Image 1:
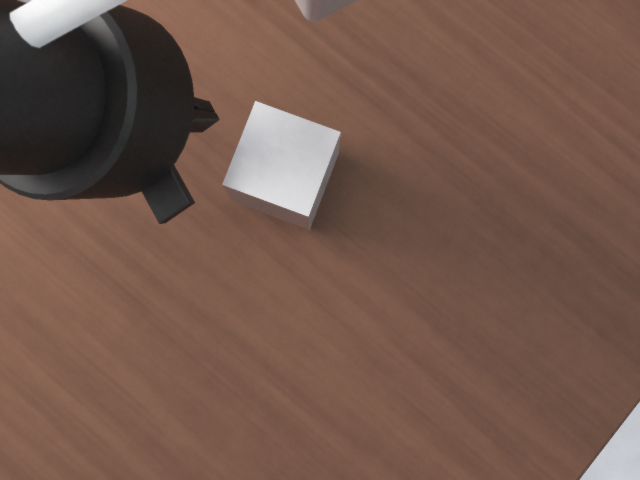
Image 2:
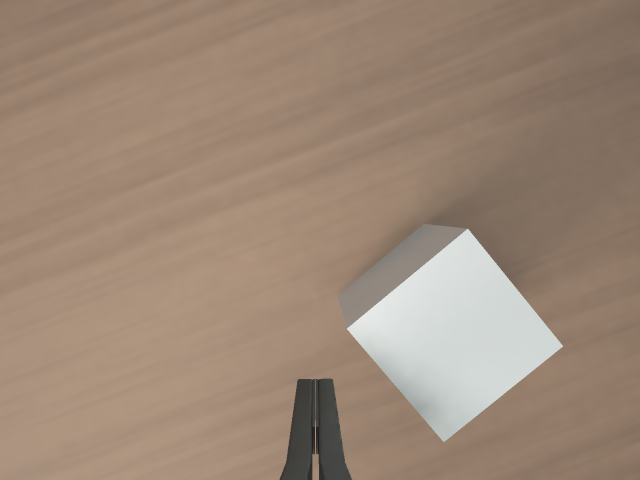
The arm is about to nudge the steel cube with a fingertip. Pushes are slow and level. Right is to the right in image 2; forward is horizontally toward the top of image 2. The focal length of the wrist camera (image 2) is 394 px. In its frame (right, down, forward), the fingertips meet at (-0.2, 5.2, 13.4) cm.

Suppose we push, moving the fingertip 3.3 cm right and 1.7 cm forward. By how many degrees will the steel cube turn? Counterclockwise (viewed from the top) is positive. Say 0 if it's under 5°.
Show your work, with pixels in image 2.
The push goes from (315, 392) to (412, 343).
In image 2, it goes mostly right.
The center of mass is at (432, 316). Projected to the push's height, it's at (441, 324).
The push's line passes through the center of mass.
Pushing right, through the center of mass, slides it with almost no turn.
Answer: 0

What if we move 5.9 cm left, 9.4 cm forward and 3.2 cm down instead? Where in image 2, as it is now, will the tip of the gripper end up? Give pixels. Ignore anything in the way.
(167, 130)
